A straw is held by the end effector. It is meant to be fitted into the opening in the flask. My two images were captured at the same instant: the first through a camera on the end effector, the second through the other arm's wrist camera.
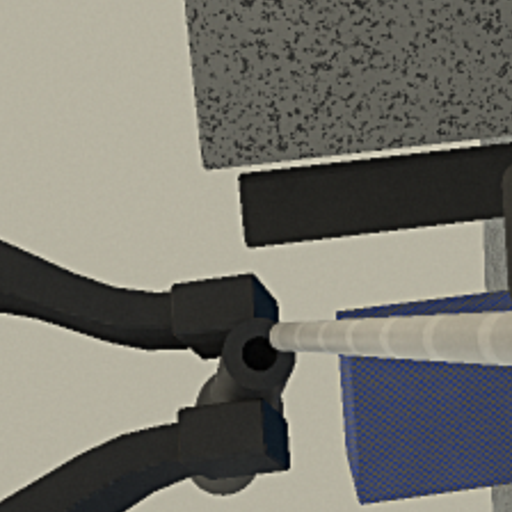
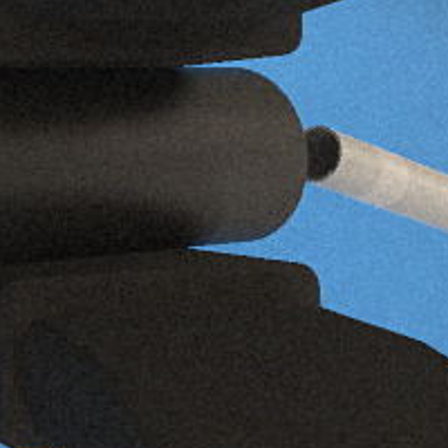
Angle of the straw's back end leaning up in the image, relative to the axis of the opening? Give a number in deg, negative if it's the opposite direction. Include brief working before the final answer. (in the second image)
Leading end at (315, 154)
10 mm back along its center line: (391, 182)
If it were straight, that would be at (396, 150)
The difference has a component of 32.4 px down in the image
At about 12.37 px/mm, that's 32.4 / 12.37 = 2.6 mm
Its back end leans asin(2.6 / 10) = 15° that way, so its leading end points up in the image
So: -15
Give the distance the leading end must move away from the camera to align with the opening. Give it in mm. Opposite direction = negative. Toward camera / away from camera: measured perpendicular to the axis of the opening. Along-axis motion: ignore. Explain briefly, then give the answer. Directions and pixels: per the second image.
The second image: leading end at (315, 154), opening at (235, 154)
The first image: leading end at (283, 336), opening at (259, 353)
Let g be the gap along the axis, d the offset away from the second image's camera, and s the offset downward in the second image
s ≈ 0.3 mm
In the second image it looks 6.0 mm out along the axis: 0.66 g - 0.75 d = 6.0
In the first image it looks 2.6 mm across the axis (right is positive): 0.93 d + 0.37 s = 2.6
Solving: g = 12.1 mm, d = 2.7 mm
So: -2.7
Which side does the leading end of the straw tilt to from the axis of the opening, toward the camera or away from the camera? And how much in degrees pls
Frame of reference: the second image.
toward, 3°
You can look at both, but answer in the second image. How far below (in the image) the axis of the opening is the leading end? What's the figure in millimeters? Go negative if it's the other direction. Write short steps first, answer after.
Leading end at (315, 154), opening at (235, 154)
Gap along the axis ≈ 12.1 mm
Pushed straight in, it lands at (206, 159)
Its miss has a component of 4.1 px down in the image
Scale that way ≈ 13.83 px/mm
Offset = 4.1 / 13.83 = 0.3 mm
So: 0.3
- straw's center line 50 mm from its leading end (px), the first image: (347, 337)
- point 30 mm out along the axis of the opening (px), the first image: (277, 303)
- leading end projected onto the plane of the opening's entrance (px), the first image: (275, 355)
